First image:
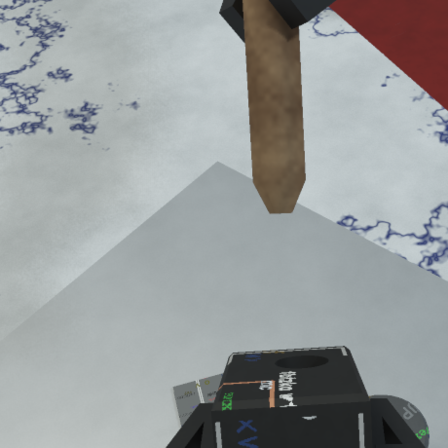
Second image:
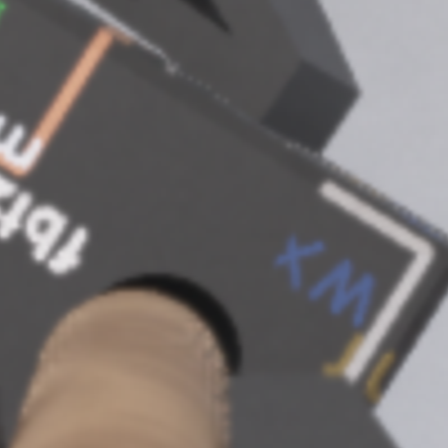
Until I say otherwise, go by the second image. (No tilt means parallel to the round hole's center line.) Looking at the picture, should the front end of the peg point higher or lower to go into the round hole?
lower
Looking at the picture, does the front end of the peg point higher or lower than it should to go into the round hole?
higher
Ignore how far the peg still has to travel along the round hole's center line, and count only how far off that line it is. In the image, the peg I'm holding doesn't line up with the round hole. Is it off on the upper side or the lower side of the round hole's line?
upper
